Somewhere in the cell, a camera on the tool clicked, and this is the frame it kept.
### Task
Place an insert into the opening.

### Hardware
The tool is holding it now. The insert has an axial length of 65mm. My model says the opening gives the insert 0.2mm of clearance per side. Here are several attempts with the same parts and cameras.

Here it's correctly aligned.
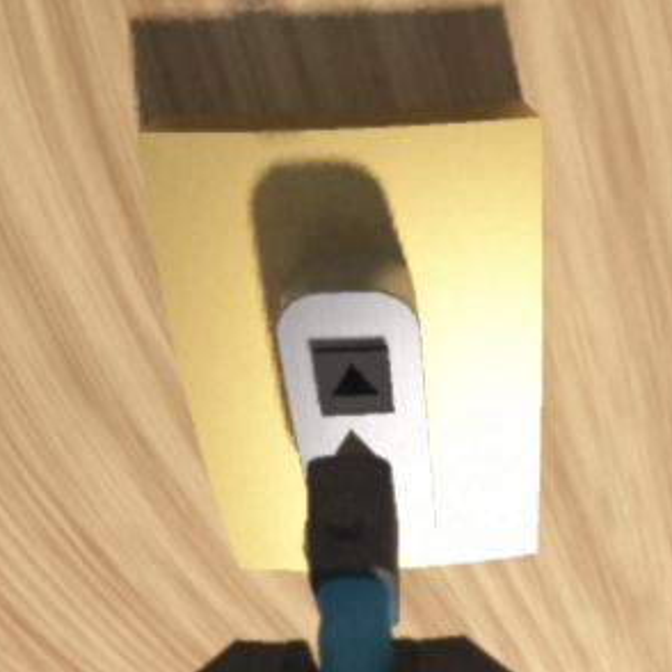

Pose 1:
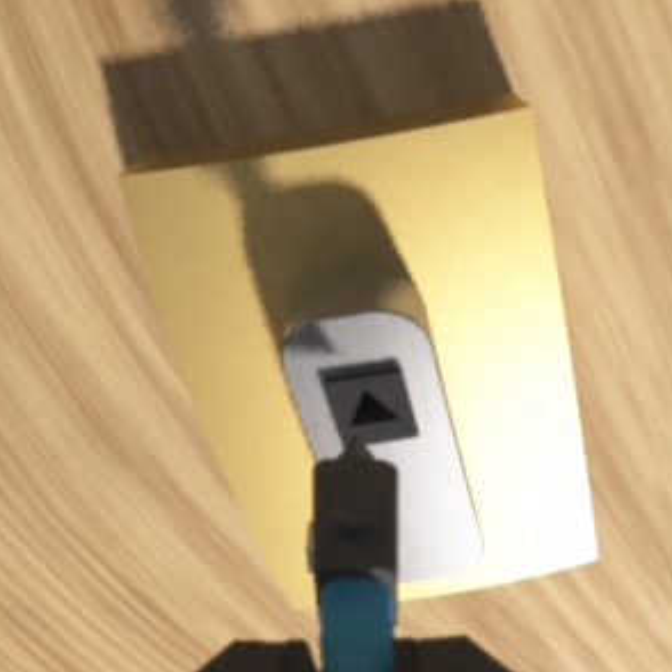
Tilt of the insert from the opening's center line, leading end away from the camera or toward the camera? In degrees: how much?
0°
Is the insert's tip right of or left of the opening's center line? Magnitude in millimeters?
left, 2.5 mm
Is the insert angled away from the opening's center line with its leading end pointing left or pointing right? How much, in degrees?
0°
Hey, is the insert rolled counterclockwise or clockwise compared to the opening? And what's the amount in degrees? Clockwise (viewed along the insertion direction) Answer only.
clockwise, 13°
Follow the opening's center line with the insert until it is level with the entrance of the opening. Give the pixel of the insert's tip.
(356, 418)

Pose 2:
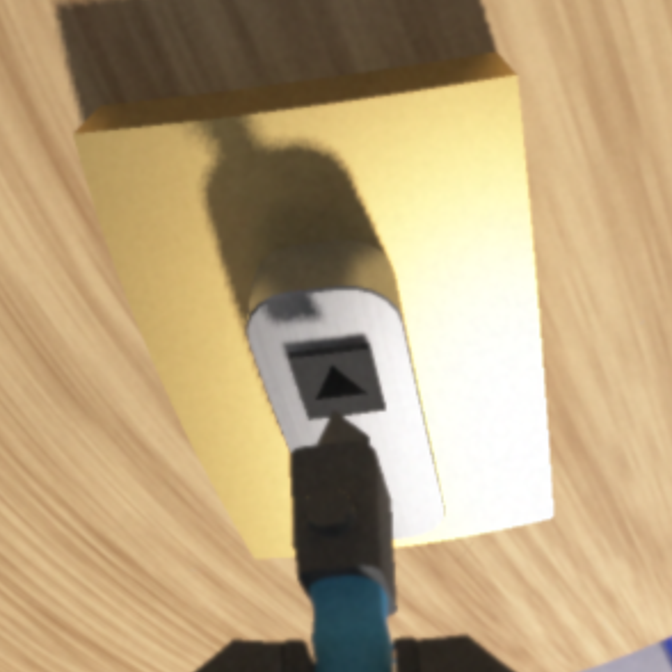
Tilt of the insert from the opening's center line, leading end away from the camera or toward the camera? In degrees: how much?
0°
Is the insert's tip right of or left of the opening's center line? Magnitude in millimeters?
0.0 mm
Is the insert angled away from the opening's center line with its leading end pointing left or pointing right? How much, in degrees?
0°
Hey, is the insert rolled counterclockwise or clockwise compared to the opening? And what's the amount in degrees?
0°
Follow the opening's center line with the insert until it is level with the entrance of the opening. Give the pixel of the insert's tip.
(338, 386)

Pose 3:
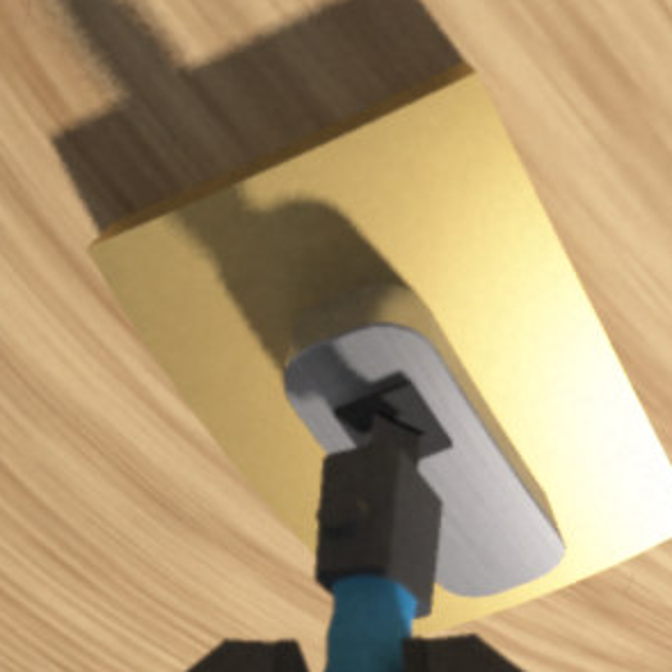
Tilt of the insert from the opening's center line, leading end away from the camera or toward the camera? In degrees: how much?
toward, 8°
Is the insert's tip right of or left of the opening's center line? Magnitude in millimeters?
left, 0.8 mm
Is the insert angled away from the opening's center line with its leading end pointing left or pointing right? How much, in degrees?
right, 5°
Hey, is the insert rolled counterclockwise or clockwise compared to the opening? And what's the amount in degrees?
clockwise, 1°
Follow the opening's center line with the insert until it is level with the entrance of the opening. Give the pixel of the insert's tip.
(388, 424)

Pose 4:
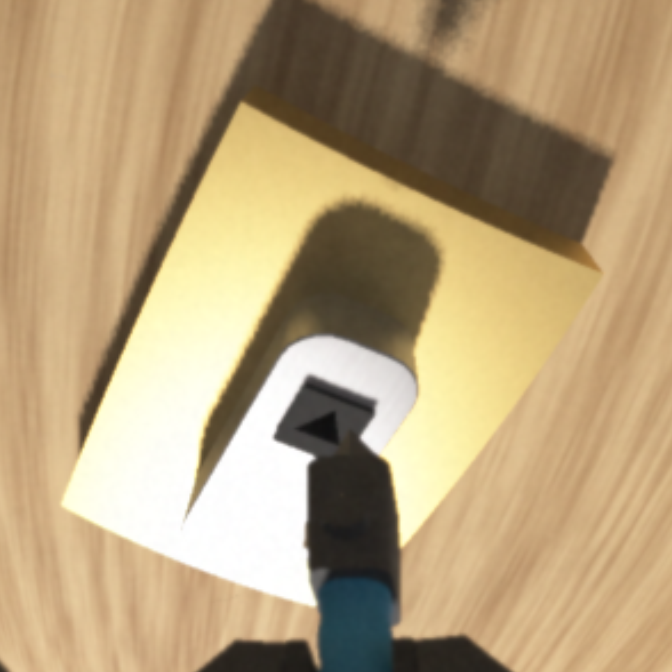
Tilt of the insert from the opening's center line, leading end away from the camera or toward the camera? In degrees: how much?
0°
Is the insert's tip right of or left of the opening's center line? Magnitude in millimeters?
right, 5.2 mm
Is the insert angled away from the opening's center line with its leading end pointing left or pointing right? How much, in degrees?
0°
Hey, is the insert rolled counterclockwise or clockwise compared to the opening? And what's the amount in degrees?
counterclockwise, 32°
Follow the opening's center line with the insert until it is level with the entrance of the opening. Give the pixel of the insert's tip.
(353, 401)

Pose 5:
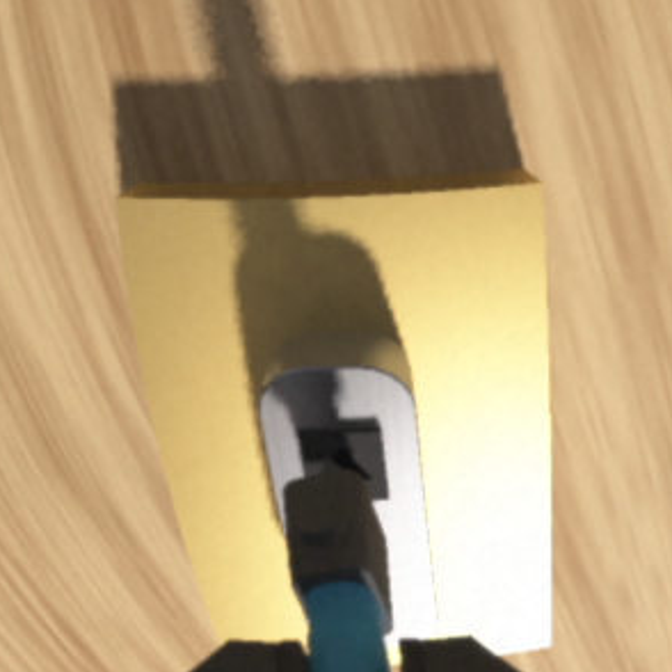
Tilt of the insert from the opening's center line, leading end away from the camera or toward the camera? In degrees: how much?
away, 1°
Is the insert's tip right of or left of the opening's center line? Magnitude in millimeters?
left, 1.7 mm
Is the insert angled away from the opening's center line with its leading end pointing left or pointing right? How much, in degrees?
left, 4°
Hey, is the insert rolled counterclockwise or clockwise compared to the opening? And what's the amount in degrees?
counterclockwise, 9°
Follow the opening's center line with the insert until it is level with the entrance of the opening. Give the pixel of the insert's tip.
(333, 468)
